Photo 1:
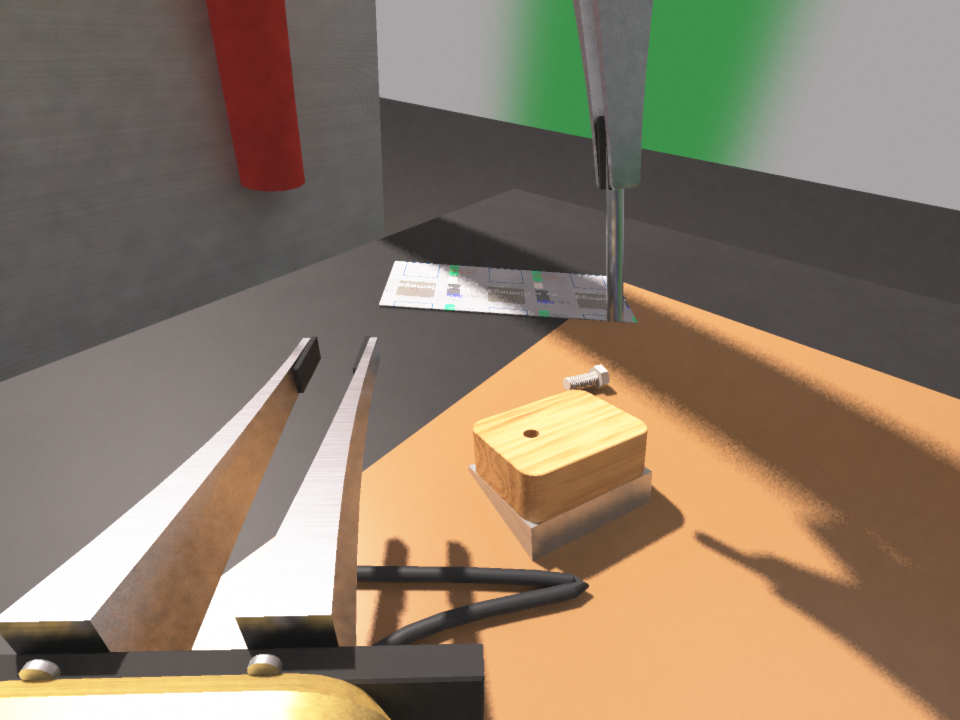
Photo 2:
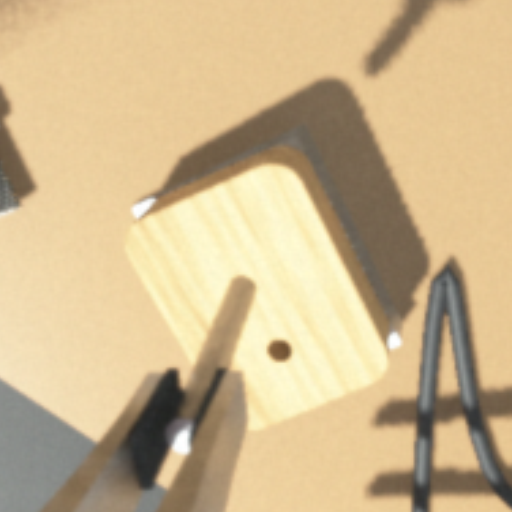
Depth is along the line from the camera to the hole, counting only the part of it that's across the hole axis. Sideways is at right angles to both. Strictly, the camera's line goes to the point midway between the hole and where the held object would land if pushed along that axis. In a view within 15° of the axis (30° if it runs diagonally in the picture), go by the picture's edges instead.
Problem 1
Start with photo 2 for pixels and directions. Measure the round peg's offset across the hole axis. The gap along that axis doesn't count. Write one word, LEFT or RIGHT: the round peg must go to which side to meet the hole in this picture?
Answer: RIGHT
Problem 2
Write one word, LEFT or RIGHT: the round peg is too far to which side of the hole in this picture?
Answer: LEFT
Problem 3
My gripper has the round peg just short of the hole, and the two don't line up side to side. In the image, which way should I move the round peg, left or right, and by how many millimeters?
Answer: Right, 13.6 mm
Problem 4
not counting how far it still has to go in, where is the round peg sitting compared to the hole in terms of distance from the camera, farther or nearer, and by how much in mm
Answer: nearer, 32.7 mm
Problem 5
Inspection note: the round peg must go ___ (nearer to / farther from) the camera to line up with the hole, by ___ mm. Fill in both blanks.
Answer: Farther from, 32.7 mm
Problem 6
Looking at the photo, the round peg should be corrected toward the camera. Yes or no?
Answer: No
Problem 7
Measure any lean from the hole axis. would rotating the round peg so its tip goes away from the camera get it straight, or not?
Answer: yes
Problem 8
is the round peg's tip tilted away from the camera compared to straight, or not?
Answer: no
